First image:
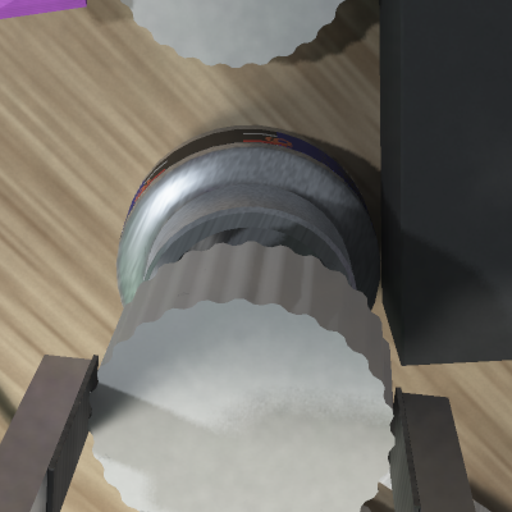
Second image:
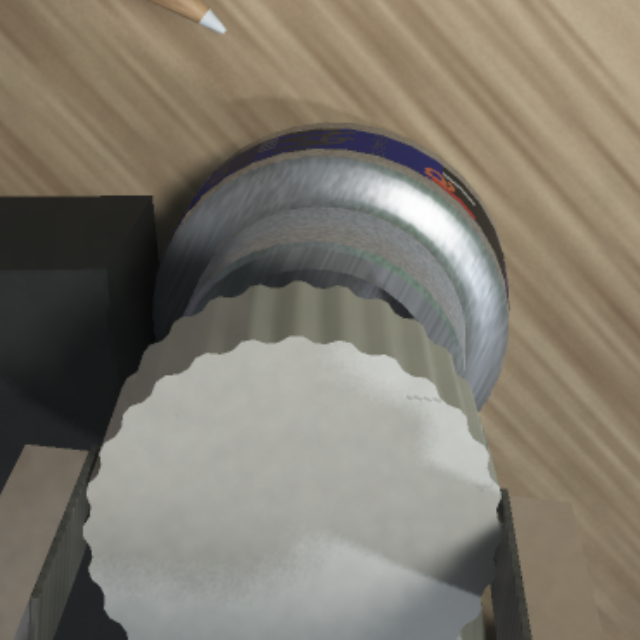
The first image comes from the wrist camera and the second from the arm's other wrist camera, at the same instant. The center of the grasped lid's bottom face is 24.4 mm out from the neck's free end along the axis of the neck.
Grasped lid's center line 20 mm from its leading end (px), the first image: (240, 429)
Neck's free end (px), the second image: (316, 380)
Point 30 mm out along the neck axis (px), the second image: (294, 481)
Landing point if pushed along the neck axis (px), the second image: (315, 380)
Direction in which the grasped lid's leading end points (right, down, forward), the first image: [0.06, -0.38, 0.92]
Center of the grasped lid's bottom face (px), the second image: (297, 460)
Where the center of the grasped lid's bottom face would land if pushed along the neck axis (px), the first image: (250, 311)

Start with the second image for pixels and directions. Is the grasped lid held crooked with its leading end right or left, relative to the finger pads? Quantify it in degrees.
Left, 2°

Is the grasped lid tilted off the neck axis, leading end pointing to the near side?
No

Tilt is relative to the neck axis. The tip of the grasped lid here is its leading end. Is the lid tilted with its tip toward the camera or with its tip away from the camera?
It's tilted 6° with its tip away from the camera.
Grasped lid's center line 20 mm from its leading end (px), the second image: (294, 528)
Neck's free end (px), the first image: (249, 311)
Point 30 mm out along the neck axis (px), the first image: (250, 380)
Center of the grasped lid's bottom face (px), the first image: (251, 366)

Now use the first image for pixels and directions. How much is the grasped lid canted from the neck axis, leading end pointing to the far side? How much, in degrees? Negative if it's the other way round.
-5

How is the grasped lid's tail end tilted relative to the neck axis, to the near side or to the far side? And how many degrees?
Far side, 5°
